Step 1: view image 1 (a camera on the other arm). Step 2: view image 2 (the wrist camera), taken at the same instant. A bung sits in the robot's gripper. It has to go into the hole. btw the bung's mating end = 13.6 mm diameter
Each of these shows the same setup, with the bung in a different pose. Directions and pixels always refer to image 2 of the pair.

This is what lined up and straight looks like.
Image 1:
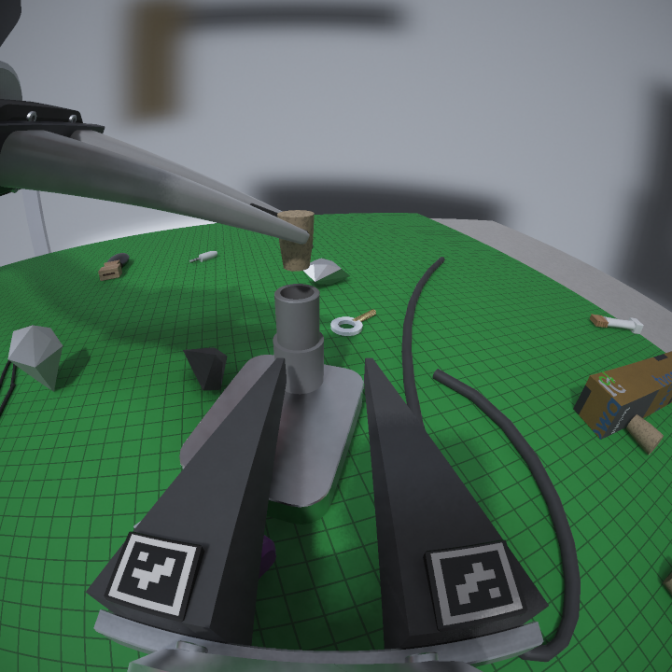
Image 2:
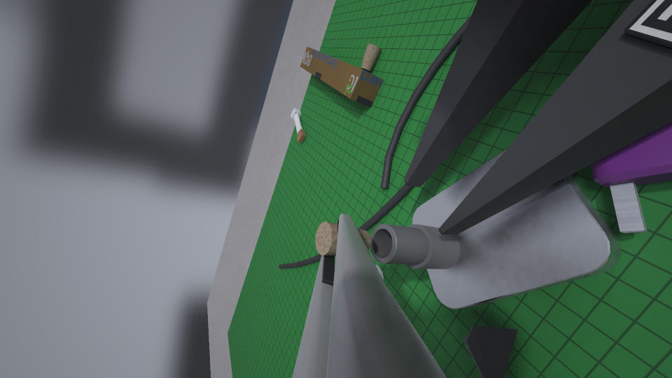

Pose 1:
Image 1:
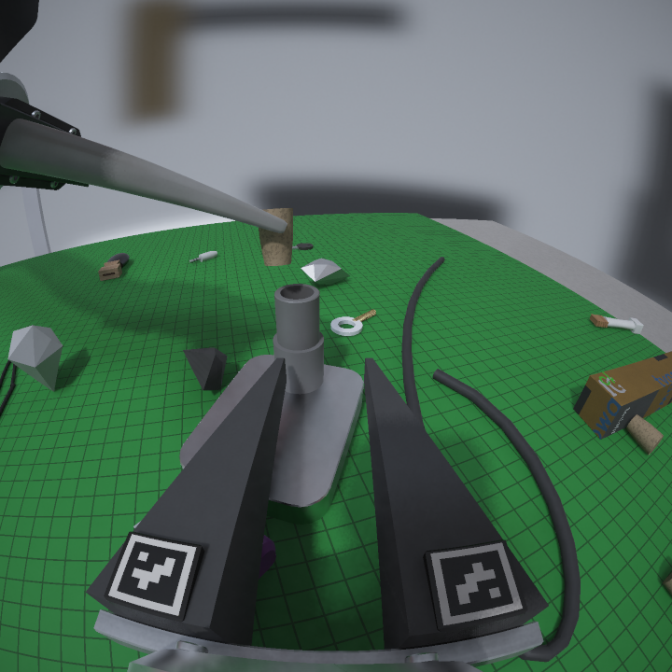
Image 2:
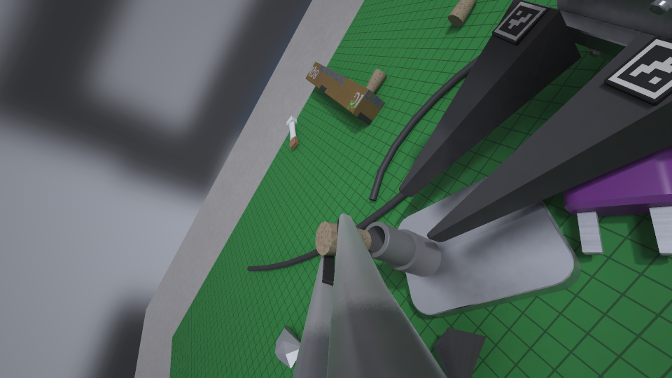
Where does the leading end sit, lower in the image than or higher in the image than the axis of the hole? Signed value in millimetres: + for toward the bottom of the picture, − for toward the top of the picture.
2.9

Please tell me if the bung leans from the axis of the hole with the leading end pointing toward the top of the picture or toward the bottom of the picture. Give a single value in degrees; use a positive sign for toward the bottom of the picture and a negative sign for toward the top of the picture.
-11

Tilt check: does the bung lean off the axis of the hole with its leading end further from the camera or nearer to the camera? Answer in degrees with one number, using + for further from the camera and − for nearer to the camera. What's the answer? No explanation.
-5
